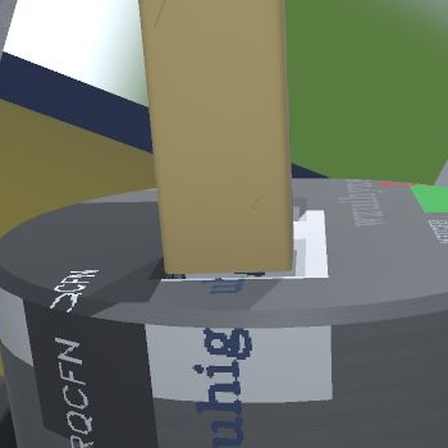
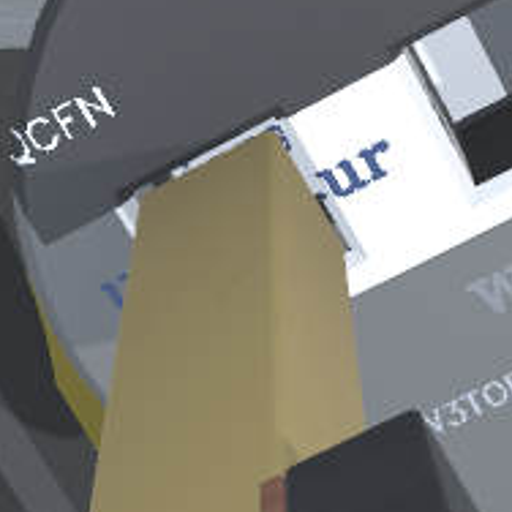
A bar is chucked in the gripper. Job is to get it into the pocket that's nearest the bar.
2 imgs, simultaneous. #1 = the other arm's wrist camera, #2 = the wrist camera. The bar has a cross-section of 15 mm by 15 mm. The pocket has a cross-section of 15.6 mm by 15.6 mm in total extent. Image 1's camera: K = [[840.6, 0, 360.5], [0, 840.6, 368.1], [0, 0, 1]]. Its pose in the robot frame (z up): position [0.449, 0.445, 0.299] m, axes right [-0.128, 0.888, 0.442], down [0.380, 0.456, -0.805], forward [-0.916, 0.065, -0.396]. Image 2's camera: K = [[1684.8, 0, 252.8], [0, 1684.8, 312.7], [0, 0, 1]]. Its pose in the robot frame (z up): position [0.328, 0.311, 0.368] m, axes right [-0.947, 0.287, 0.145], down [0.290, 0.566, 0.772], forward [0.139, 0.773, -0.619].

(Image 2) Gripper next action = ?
It's lined up and straight, so guide it straight in.
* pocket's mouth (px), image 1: (233, 257)
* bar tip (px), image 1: (233, 256)
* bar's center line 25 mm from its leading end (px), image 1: (219, 43)
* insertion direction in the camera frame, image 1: [0.01, 0.92, 0.38]
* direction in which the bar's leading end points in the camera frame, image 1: [0.01, 0.92, 0.38]
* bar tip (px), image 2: (242, 227)
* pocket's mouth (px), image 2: (242, 226)
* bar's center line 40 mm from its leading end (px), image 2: (239, 434)
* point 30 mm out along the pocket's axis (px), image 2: (240, 371)
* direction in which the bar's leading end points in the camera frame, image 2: [0.00, -0.43, 0.90]
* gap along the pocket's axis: 0.2 mm
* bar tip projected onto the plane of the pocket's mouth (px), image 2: (242, 226)
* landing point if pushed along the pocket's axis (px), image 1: (233, 257)
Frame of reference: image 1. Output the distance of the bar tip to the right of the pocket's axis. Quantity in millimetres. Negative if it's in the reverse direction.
0.0
